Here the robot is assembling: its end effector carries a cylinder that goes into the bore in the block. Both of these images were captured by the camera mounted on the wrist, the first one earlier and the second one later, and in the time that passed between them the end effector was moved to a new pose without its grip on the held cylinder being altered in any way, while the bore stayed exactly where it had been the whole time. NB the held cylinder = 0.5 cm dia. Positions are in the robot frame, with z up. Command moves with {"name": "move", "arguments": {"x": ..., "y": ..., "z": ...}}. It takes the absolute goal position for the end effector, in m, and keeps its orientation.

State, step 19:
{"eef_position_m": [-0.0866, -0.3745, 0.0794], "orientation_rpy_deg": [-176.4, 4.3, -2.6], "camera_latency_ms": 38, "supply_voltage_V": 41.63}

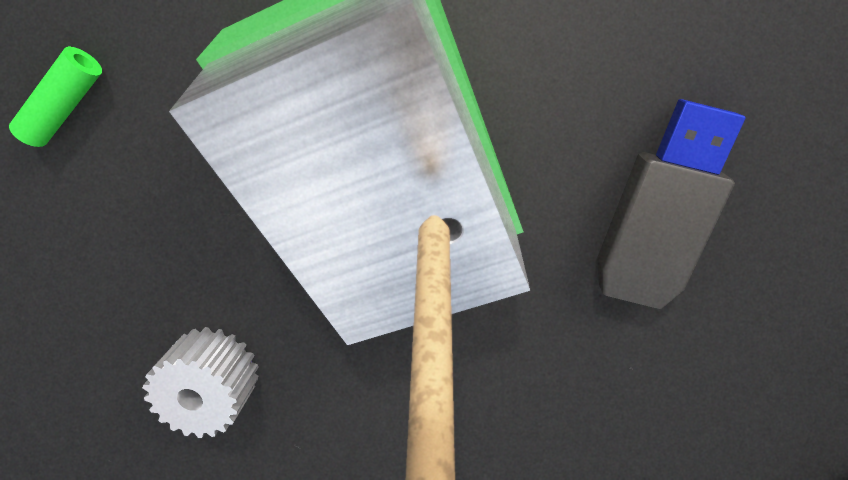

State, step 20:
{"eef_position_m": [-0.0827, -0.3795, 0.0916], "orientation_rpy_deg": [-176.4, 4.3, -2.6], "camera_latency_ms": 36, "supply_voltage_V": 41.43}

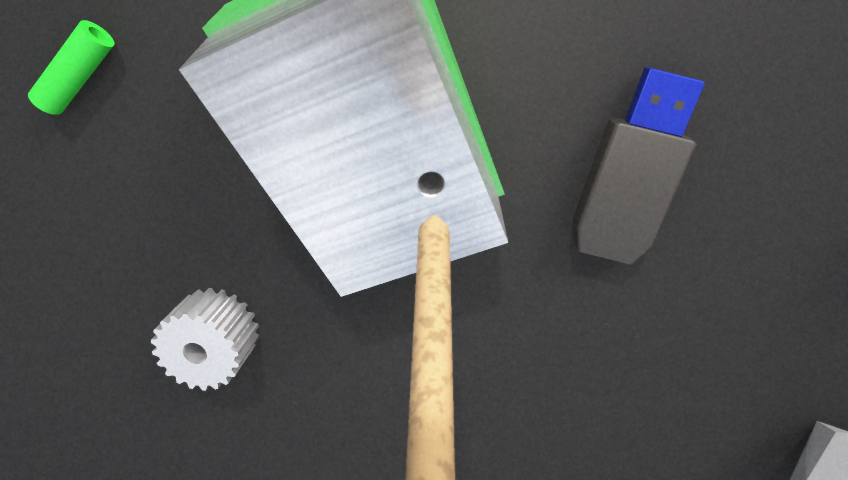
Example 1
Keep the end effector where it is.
{"name": "move", "arguments": {"x": -0.0827, "y": -0.3795, "z": 0.0916}}
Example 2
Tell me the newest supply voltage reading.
41.43 V
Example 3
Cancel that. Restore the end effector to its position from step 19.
{"name": "move", "arguments": {"x": -0.0866, "y": -0.3745, "z": 0.0794}}
